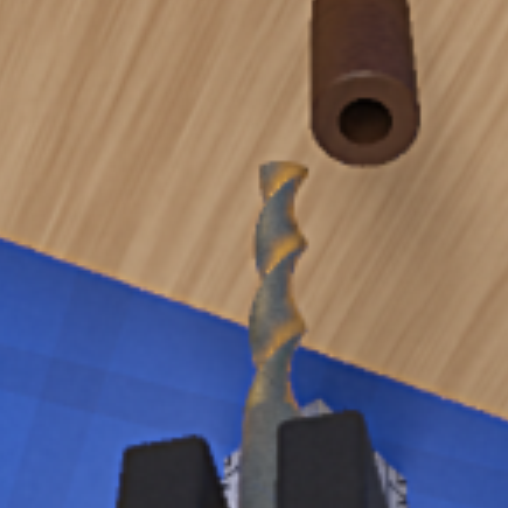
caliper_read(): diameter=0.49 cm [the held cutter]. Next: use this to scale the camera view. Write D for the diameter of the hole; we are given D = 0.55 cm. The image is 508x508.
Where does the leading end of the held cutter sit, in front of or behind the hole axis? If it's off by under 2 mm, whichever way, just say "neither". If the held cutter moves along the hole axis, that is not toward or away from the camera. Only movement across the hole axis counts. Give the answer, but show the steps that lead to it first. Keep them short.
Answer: Leading end at (283, 170), hole at (365, 121)
Gap along the axis ≈ 7.7 mm
Pushed straight in, it lands at (285, 130)
Its miss has a component of 8.1 px away from the viewer
Scale that way ≈ 8.64 px/mm
Offset = 8.1 / 8.64 = 0.9 mm
Answer: neither
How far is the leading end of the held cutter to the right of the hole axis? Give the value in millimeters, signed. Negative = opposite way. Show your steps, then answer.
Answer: Leading end at (283, 170), hole at (365, 121)
Gap along the axis ≈ 7.7 mm
Pushed straight in, it lands at (285, 130)
Its miss has a component of 79.8 px to the left
Scale that way ≈ 9.99 px/mm
Offset = 79.8 / 9.99 = 8.0 mm
Answer: -8.0
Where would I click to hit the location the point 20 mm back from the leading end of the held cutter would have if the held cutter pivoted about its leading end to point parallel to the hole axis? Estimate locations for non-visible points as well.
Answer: (279, 293)
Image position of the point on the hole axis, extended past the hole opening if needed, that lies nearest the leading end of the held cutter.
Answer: (367, 161)
